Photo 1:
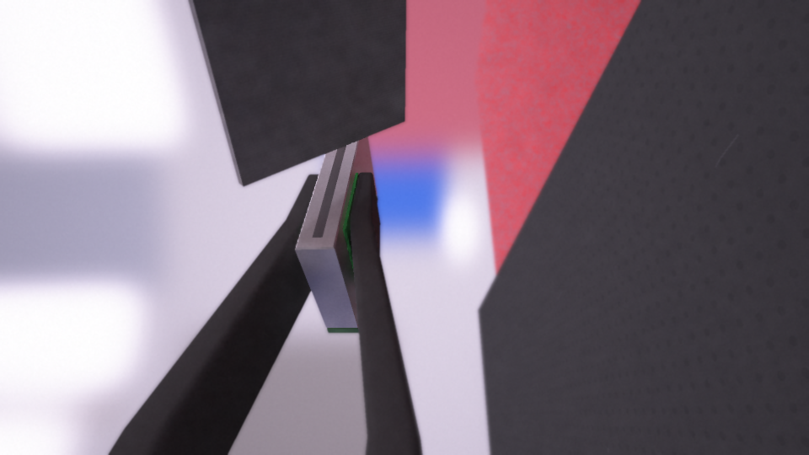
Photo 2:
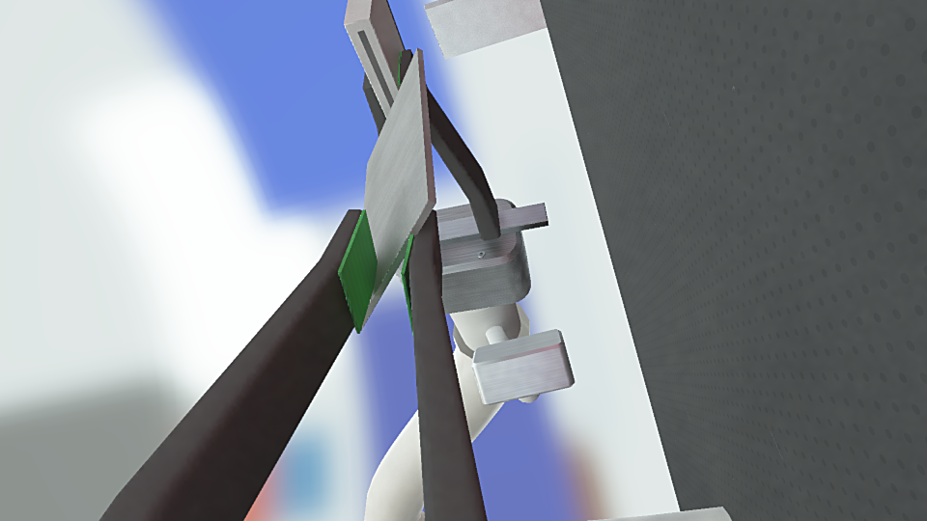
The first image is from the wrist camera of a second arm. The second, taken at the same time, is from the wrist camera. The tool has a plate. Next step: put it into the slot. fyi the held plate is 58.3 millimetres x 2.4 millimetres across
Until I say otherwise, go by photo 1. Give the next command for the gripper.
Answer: Swing the plate's rear end 7° left and 6° to the near side, pivoting on its tip. Twist it 41° counterclockwise, as seen from its rear end. Shift the plate 0.07 cm left and 0.26 cm to the far side. Then push it straight in.

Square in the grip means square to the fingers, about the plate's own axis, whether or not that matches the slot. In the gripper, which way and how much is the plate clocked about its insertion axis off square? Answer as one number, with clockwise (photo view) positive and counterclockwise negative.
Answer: 31°

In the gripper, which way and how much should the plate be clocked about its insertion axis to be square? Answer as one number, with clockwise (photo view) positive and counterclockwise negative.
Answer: -31°
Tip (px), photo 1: (333, 148)
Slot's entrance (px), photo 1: (335, 169)
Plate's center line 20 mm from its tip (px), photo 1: (325, 79)
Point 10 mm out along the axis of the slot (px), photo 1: (329, 142)
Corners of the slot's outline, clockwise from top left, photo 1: (345, 120), (352, 120), (322, 237), (312, 237)
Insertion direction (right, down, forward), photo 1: [0.08, 0.71, 0.70]
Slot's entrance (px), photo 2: (388, 94)
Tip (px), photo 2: (392, 111)
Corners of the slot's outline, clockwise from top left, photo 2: (357, 31), (364, 30), (412, 144), (407, 146)
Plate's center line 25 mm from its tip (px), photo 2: (392, 144)
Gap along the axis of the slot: 0.92 cm
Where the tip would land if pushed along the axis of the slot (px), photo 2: (393, 98)
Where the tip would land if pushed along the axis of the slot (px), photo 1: (339, 173)

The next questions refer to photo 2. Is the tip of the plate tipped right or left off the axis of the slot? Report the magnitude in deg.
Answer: 1° left
